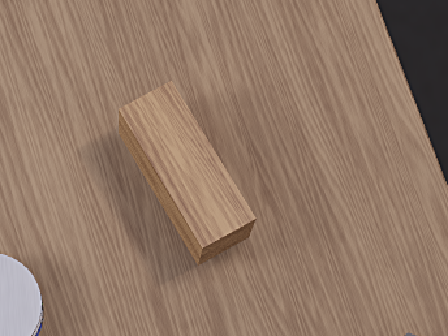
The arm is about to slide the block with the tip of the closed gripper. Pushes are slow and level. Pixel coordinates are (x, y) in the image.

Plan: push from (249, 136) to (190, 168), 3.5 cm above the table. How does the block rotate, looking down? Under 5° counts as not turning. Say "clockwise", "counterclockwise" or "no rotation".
no rotation
